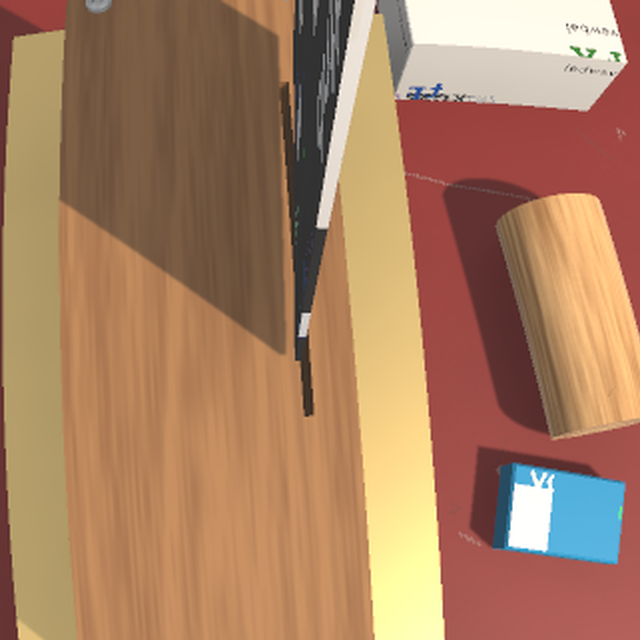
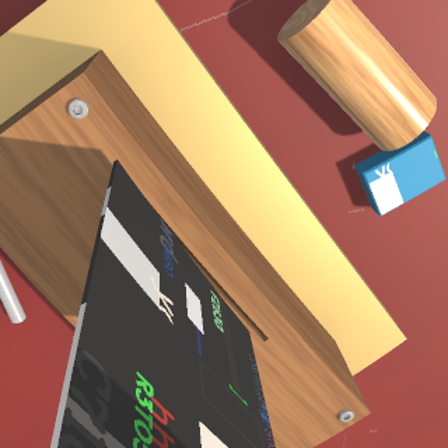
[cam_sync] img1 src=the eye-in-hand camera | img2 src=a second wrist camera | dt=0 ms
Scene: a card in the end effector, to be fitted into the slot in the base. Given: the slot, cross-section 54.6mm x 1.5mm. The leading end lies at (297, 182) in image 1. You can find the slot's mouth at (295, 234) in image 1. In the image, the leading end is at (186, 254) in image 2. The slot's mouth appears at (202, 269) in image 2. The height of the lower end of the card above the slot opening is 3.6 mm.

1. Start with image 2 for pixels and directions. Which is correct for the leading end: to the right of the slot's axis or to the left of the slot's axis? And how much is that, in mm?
3.1 mm left

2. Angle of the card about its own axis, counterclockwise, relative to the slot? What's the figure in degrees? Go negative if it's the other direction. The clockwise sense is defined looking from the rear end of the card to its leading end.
-4

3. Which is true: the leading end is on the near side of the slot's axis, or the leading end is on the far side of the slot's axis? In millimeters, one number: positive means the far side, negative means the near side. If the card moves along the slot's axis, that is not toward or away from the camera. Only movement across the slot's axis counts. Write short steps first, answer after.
Image 2: leading end at (186, 254), slot at (202, 269)
Image 1: leading end at (297, 182), slot at (295, 234)
Let g be the gap along the axis, d the offset away from image 2's camera, and s the offset to the right in image 2
s ≈ -3.1 mm
In image 2 it looks -3.7 mm out along the axis: 0.5 g + 0.87 d + 0.02 s = -3.7
In image 1 it looks 7.7 mm out along the axis: 0.39 g - 0.89 d - 0.25 s = 7.7
Solving: g = 3.6 mm, d = -6.2 mm
Final answer: -6.2

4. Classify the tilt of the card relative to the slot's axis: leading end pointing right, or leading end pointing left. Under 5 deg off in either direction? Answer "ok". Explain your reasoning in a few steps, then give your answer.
Leading end at (186, 254)
50 mm back along its center line: (199, 420)
If it were straight, that would be at (204, 410)
The difference has a component of 6.7 px left
At about 7.01 px/mm, that's 6.7 / 7.01 = 1.0 mm
Its rear end leans asin(1.0 / 50) = 1° that way, so its leading end points right
Final answer: ok

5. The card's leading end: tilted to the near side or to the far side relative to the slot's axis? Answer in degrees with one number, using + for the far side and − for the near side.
-3

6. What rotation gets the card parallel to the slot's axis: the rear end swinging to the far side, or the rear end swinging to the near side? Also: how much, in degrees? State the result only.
3 deg to the near side

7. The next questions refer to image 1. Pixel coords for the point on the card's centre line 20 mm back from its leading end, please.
(302, 116)

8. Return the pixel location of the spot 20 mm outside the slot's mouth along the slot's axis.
(307, 174)

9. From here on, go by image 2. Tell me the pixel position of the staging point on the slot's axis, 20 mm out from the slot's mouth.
(209, 317)

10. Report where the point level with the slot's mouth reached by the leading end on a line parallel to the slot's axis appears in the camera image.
(185, 247)

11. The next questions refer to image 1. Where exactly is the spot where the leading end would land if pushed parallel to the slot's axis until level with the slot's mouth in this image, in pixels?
(295, 192)

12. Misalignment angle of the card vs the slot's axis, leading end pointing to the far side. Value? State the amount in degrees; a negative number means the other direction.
2

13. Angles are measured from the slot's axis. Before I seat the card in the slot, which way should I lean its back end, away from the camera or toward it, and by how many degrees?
Away from the camera, by 2 degrees.
